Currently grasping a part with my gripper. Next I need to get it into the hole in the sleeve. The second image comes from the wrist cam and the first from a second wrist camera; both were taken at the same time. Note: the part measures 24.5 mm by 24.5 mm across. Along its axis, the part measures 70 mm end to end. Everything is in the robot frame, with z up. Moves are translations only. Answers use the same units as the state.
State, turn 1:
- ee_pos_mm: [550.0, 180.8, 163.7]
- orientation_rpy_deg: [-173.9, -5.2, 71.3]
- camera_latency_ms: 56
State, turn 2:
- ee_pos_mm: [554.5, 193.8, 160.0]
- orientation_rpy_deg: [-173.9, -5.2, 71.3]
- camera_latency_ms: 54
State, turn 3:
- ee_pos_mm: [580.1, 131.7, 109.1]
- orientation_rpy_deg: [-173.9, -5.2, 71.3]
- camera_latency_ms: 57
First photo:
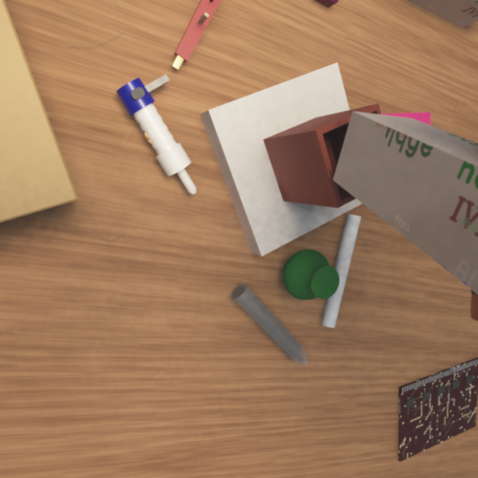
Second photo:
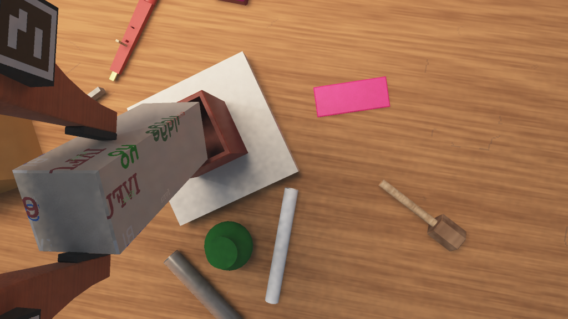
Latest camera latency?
57 ms
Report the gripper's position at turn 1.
[550.0, 180.8, 163.7]
